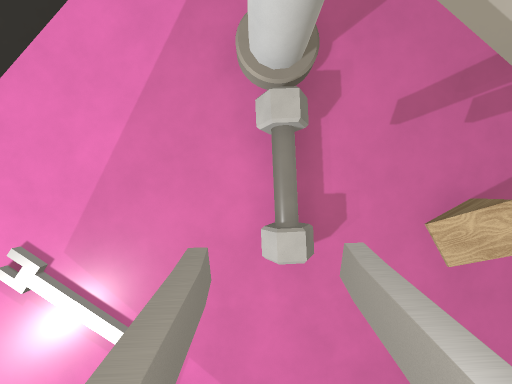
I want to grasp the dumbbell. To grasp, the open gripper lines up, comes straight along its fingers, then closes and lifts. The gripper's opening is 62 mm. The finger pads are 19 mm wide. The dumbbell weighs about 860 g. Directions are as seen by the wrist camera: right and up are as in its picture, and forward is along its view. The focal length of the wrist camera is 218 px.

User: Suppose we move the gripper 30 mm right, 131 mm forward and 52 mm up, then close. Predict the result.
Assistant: It's held firmly, and lifts cleanly.

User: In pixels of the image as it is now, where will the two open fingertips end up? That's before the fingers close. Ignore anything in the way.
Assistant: (264, 174) and (322, 173)

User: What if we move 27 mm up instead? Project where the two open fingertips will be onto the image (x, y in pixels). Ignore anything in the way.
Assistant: (209, 206) and (341, 202)

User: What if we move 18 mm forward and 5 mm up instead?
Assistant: (216, 245) and (328, 241)

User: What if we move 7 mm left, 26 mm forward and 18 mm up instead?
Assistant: (206, 218) and (311, 215)

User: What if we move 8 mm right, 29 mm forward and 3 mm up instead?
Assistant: (232, 244) and (335, 240)

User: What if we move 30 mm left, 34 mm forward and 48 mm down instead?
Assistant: (172, 324) and (272, 320)

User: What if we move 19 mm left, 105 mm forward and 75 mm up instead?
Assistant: (213, 148) and (278, 146)

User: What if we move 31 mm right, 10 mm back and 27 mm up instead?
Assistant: (278, 207) and (424, 203)

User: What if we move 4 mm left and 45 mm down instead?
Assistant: (201, 361) and (333, 356)
